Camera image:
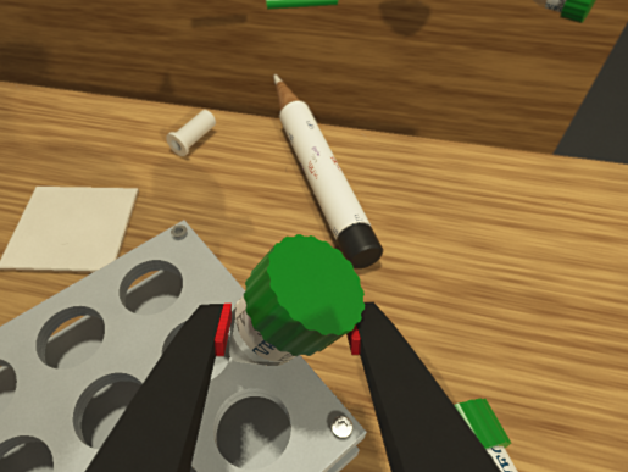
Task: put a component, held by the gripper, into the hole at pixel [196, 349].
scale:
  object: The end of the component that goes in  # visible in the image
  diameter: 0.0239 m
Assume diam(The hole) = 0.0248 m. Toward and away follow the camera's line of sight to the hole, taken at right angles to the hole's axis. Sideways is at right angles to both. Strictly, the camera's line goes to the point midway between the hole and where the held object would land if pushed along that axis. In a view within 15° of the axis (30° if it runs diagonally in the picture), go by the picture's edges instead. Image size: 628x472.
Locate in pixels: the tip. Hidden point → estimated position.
(237, 353)
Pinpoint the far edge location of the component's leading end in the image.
(235, 345)
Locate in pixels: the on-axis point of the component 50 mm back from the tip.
(314, 284)
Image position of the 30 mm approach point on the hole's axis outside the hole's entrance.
(180, 308)
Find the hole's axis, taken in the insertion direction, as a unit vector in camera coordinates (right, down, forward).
[0.04, 0.61, 0.79]
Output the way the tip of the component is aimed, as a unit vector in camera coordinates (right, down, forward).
[-0.46, 0.54, 0.70]
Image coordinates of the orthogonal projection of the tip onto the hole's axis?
(194, 343)
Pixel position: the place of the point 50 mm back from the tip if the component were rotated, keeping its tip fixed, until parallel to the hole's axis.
(218, 273)
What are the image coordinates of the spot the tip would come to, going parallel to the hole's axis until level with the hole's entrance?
(239, 359)
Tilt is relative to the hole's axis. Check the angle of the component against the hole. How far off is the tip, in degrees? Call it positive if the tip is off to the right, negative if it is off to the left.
-28°
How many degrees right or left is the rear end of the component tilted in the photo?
28° right.
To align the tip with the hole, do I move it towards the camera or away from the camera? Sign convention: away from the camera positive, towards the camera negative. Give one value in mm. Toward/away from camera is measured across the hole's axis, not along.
9
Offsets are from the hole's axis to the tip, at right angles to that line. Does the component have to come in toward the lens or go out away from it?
out
